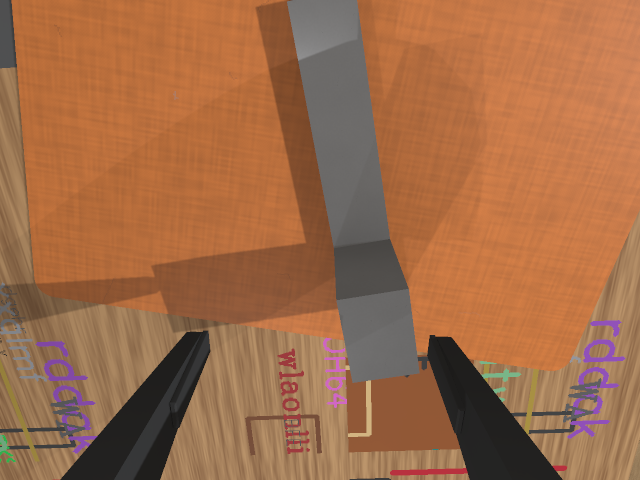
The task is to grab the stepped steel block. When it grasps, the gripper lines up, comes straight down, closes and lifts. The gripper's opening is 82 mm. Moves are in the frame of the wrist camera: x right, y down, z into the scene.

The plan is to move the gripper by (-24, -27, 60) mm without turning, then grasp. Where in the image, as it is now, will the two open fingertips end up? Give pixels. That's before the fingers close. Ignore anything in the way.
(191, 261) and (351, 264)

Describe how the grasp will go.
A finger hits the stepped steel block on the way in.

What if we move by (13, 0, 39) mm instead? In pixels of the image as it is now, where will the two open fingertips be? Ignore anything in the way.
(258, 321) and (435, 324)

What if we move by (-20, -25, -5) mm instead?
(150, 276) and (376, 280)
